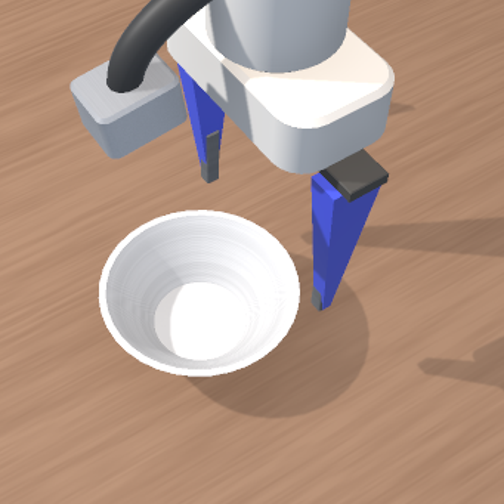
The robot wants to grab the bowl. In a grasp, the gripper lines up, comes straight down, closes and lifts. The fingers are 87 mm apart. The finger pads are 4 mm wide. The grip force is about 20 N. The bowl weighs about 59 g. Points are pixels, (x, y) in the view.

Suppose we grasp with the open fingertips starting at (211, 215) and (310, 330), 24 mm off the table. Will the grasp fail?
Yes.
